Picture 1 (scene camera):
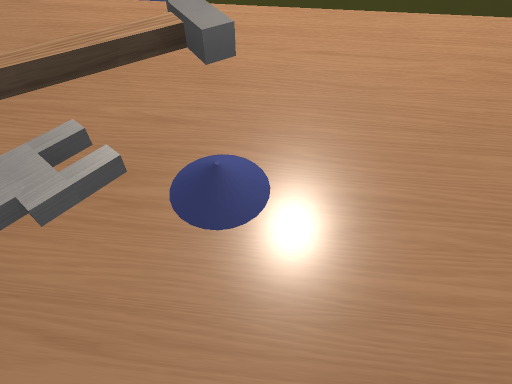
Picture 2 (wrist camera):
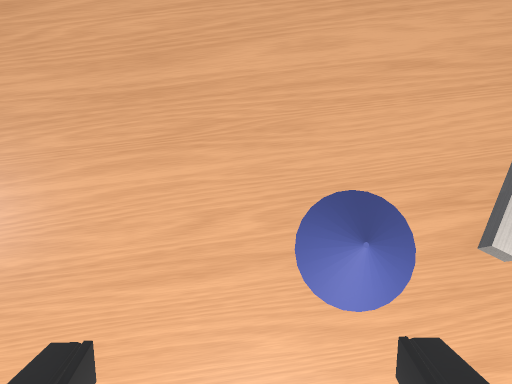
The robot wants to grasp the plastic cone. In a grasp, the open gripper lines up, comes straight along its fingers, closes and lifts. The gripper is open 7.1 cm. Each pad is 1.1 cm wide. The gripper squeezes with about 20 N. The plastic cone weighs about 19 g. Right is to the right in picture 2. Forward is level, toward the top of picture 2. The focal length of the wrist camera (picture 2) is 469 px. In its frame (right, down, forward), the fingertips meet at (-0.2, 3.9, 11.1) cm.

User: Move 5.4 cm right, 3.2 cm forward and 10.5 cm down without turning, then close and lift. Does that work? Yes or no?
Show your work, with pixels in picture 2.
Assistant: Open fingertips: (286, 256) and (436, 254)
Their height above the table: 1.0 cm
Way in: clear.
The fingers overlap it by 0.9 cm from their tips.
They meet a corner or a slope.
That's too steep for friction to hold.
Answer: No
